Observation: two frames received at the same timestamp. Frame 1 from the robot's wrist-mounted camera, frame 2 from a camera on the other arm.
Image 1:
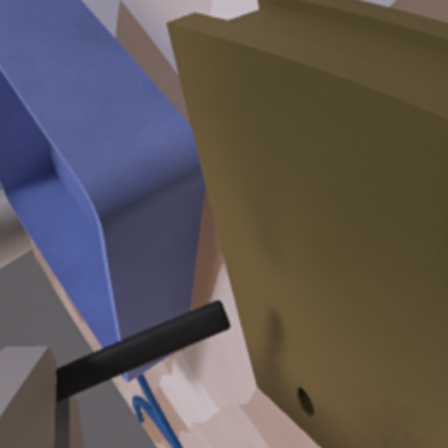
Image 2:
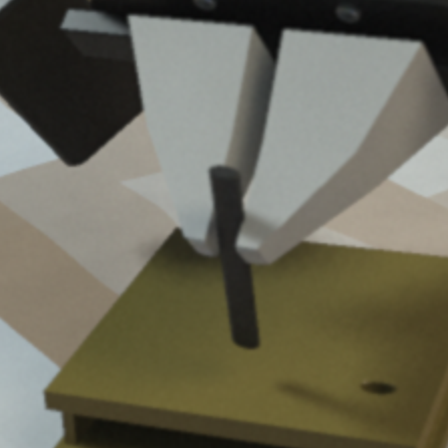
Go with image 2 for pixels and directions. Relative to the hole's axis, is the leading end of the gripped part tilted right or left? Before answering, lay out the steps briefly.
Leading end at (246, 342)
50 mm back along its center line: (225, 181)
If it were straight, that would be at (234, 140)
The difference has a component of 7.5 px left
At about 4.81 px/mm, that's 7.5 / 4.81 = 1.6 mm
Its tail end leans asin(1.6 / 50) = 2° that way, so its leading end points right
Answer: Right

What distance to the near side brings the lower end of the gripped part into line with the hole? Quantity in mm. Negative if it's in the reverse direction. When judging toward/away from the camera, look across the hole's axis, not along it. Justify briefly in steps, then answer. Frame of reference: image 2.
Image 2: leading end at (246, 342), hole at (378, 387)
Image 1: leading end at (226, 313), hole at (305, 402)
Let g be the gap along the axis, d the offset away from image 2's camera, and s the offset to the right in image 2
s ≈ -29.3 mm
In image 2 it looks 10.0 mm out along the axis: 0.84 g + 0.54 d + 0.03 s = 10.0
In image 1 it looks 2.1 mm out along the axis: 0.95 g - 0.25 d + 0.2 s = 2.1
Solving: g = 9.7 mm, d = 5.0 mm
Answer: +5.0

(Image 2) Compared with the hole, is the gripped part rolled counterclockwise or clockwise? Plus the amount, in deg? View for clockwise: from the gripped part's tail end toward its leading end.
Clockwise, 9 degrees

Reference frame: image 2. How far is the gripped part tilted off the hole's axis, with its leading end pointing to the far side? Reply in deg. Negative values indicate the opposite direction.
+18
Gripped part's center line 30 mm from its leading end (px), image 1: (63, 382)
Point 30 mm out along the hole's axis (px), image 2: (376, 269)
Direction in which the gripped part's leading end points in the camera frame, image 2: [0.10, 0.72, 0.68]
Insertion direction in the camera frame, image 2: [0.06, 0.90, 0.43]
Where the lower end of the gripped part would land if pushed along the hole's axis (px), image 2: (248, 379)
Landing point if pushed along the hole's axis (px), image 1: (272, 284)

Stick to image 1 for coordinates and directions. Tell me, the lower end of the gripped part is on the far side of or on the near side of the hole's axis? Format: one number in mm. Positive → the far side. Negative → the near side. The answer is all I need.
-20.5

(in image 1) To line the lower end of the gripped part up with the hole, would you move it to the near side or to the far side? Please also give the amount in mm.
Far side, 20.5 mm
